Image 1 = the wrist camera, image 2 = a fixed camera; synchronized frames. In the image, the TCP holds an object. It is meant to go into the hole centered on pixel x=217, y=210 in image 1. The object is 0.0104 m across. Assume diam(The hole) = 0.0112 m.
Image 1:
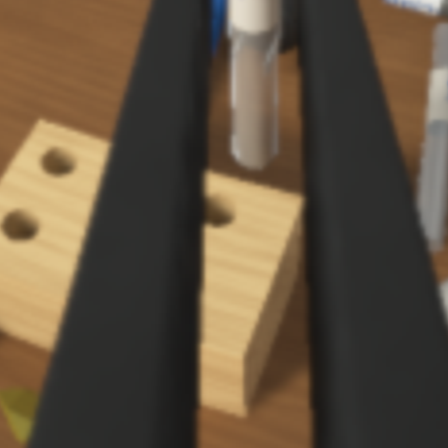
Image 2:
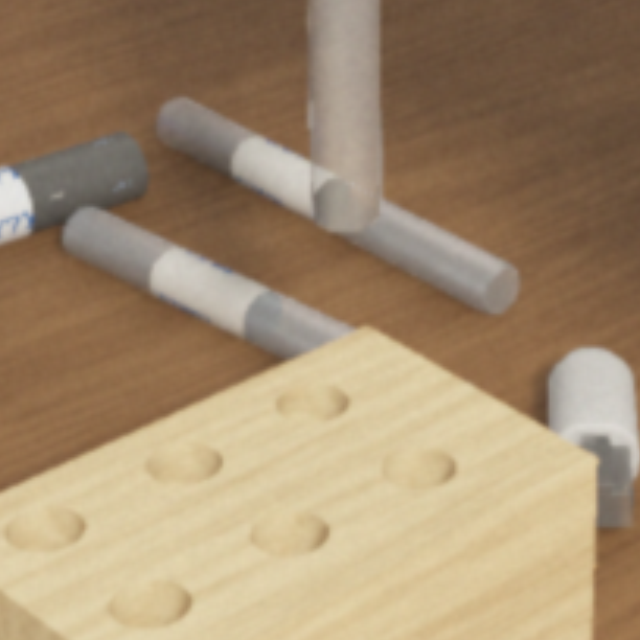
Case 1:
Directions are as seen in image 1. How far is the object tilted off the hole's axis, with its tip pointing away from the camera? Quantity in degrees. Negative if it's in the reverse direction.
0.0

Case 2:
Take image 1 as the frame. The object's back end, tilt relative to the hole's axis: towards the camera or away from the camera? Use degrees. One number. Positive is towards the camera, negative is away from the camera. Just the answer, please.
0.0
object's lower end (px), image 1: (254, 153)
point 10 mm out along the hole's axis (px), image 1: (215, 190)
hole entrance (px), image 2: (312, 403)
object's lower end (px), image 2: (346, 217)
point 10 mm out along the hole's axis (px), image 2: (311, 345)
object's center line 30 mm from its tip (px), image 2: (344, 36)
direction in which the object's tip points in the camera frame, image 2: [-0.04, 0.91, 0.41]
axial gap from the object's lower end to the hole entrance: 26.9 mm
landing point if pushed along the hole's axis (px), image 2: (347, 371)
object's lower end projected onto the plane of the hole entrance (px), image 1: (254, 210)
